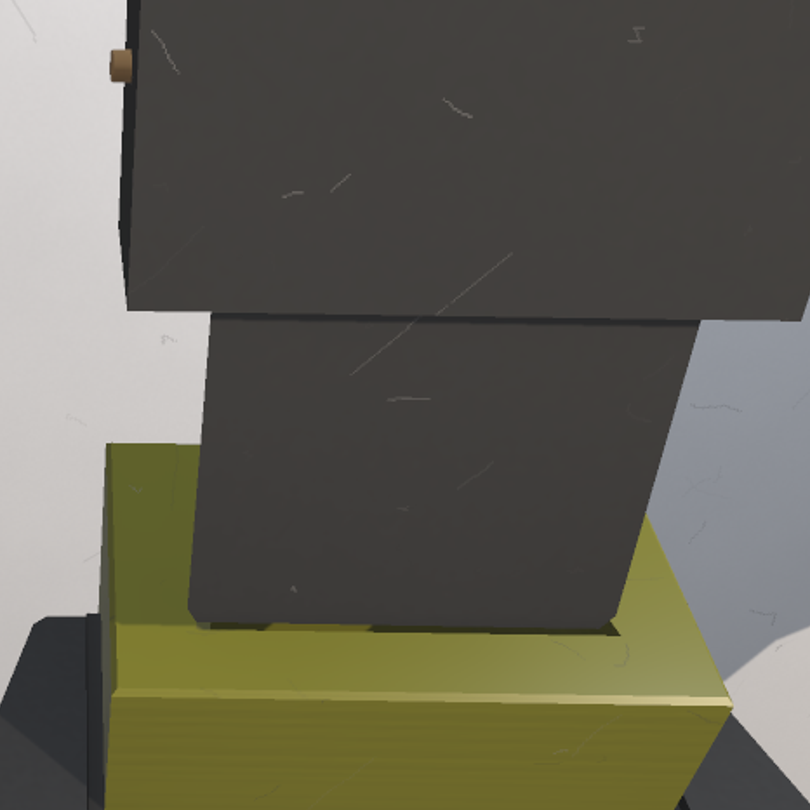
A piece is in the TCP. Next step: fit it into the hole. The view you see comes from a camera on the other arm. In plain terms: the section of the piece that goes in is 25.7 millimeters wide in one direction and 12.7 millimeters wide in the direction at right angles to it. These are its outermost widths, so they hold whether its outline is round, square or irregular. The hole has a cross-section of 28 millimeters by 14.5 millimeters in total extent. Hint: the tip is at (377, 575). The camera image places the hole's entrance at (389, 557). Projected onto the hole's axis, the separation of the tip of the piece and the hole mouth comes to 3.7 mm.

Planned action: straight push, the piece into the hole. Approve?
Not yet. Swing the piece's tail end 4° to the right and 13° nearer to the camera, pivoting on its tip. Shift the piece 6.1 mm further from the camera. Then push it straight in.
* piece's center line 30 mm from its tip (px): (461, 80)
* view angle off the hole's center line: 49°
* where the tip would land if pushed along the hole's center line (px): (367, 614)
